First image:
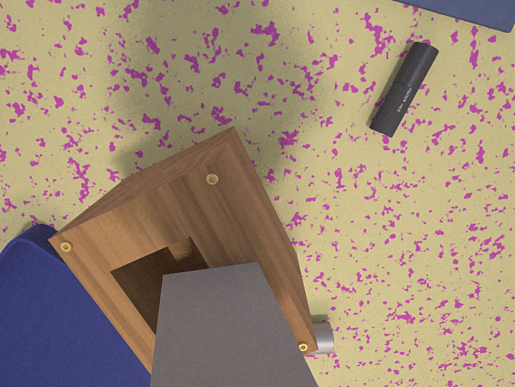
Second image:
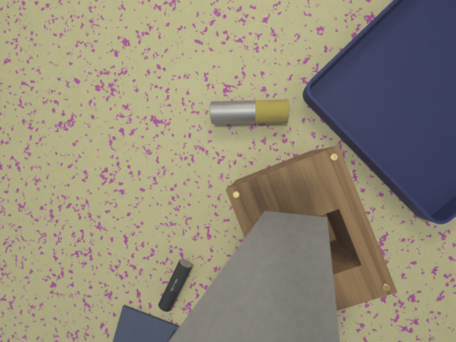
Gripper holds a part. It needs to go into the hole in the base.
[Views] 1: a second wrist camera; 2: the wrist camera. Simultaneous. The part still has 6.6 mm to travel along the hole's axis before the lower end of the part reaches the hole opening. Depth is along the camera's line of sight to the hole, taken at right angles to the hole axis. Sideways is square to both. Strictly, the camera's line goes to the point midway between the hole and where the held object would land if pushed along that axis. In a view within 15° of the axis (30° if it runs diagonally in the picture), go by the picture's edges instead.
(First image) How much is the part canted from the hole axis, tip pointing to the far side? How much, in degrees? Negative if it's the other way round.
9
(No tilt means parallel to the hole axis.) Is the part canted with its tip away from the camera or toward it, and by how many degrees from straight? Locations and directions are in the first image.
Tip away from the camera, 9°
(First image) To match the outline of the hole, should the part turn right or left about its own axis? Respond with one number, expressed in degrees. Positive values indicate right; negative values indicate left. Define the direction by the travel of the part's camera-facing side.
-24
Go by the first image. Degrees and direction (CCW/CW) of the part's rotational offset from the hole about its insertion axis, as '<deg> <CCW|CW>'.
24 CW
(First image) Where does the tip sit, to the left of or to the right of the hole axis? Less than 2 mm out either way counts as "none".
right
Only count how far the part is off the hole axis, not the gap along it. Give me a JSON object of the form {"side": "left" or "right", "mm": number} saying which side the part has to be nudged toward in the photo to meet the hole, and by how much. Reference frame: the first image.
{"side": "left", "mm": 18.5}
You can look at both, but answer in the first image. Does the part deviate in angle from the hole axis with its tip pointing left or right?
left
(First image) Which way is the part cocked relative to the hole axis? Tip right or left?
left
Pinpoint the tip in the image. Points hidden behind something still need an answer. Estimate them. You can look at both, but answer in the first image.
(214, 307)
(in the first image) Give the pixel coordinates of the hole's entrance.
(172, 290)
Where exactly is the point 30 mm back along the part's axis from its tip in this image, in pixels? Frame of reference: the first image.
(223, 362)
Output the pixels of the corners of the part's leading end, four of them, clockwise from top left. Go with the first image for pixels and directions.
(166, 275), (254, 263), (257, 336), (175, 351)
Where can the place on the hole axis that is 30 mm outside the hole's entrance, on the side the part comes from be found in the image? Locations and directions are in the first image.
(151, 346)
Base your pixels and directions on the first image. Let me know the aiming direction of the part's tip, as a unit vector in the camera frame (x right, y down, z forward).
[-0.21, -0.23, 0.95]
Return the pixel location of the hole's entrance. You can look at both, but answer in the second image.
(321, 247)
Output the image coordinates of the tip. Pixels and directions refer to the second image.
(293, 242)
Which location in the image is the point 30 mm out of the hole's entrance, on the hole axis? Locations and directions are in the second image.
(335, 266)
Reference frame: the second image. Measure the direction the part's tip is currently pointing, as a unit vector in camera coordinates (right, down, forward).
[0.33, -0.12, 0.94]
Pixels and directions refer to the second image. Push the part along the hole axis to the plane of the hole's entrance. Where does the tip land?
(292, 238)
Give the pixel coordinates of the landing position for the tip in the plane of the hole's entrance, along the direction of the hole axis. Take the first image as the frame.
(216, 297)
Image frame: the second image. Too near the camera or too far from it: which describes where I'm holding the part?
Too near the camera.
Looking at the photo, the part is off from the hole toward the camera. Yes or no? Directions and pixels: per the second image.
Yes
